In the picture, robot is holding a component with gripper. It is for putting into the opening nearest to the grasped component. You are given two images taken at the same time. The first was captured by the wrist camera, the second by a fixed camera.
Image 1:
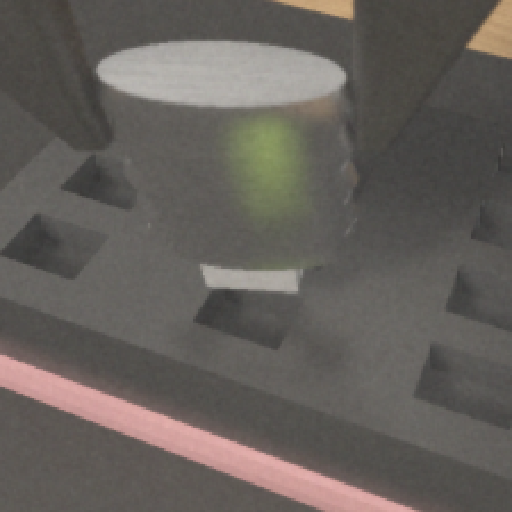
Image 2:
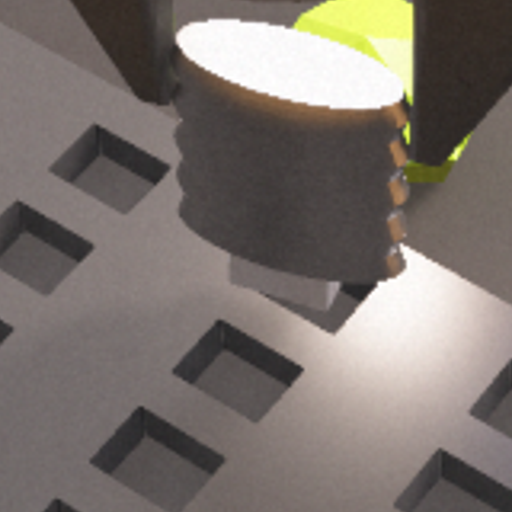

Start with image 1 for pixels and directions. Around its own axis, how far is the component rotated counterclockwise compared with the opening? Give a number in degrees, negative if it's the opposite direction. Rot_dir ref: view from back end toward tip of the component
16
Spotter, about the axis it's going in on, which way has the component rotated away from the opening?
Counterclockwise
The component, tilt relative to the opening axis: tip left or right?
right
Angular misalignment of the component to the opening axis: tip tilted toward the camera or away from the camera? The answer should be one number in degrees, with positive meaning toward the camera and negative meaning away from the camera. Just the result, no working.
-4
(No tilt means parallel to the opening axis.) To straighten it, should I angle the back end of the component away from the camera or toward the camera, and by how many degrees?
Away from the camera, 4 degrees
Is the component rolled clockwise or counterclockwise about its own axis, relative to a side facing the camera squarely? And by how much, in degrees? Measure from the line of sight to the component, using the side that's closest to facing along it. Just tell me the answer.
clockwise, 18°
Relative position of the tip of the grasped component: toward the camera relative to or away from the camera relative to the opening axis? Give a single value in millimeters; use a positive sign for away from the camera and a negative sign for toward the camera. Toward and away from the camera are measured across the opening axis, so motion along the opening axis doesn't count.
3.9
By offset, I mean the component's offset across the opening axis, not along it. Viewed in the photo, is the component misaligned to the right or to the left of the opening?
Right
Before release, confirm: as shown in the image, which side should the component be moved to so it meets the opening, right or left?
Left
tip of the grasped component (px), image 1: [258, 264]
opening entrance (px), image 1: [249, 310]
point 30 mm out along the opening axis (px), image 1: [237, 202]
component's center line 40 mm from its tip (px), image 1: [228, 111]
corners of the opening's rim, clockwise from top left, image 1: [223, 272], [304, 299], [277, 351], [191, 321]
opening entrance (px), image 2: [313, 285]
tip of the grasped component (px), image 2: [291, 272]
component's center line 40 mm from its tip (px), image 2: [290, 99]
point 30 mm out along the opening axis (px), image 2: [300, 172]
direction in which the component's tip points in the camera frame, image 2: [-0.04, 0.70, 0.71]
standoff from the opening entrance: 8.7 mm
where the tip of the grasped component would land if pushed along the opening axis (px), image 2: [295, 303]
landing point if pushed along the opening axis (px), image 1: [260, 292]
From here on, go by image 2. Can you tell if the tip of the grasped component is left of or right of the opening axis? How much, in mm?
left, 3.3 mm
